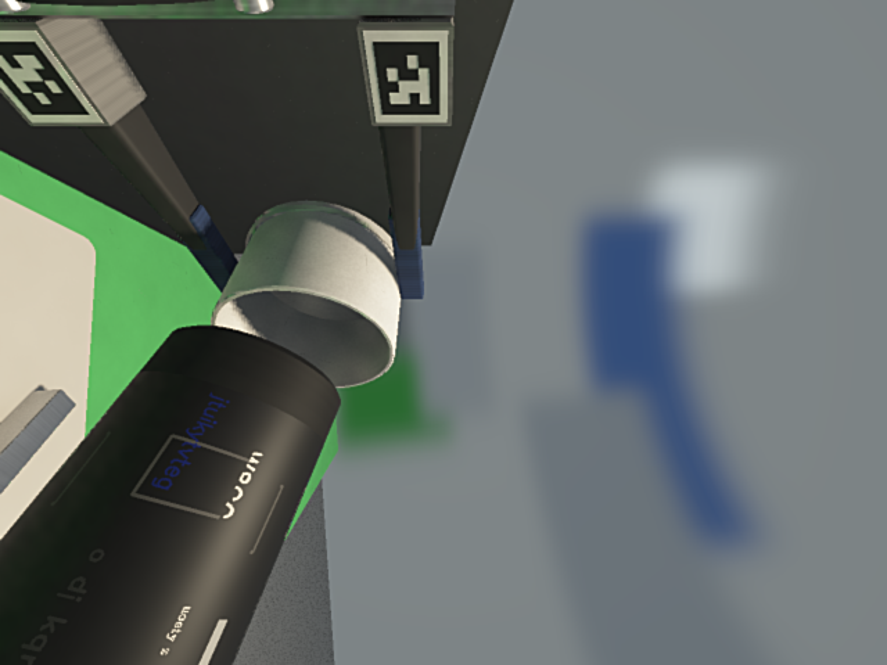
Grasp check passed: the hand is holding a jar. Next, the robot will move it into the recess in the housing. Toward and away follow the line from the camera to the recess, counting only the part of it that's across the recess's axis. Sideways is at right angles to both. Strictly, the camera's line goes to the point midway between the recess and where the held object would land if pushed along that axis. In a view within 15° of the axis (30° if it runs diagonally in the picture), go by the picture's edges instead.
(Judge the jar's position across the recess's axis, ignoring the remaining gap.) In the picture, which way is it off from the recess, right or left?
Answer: left

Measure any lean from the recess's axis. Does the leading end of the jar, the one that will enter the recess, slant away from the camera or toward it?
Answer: toward

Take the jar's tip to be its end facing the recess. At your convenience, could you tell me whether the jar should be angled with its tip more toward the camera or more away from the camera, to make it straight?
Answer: Away

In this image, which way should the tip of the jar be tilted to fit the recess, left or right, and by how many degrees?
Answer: Left, 10 degrees

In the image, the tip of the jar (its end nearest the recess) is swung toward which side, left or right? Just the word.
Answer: right

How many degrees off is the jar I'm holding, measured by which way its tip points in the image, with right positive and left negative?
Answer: 10°
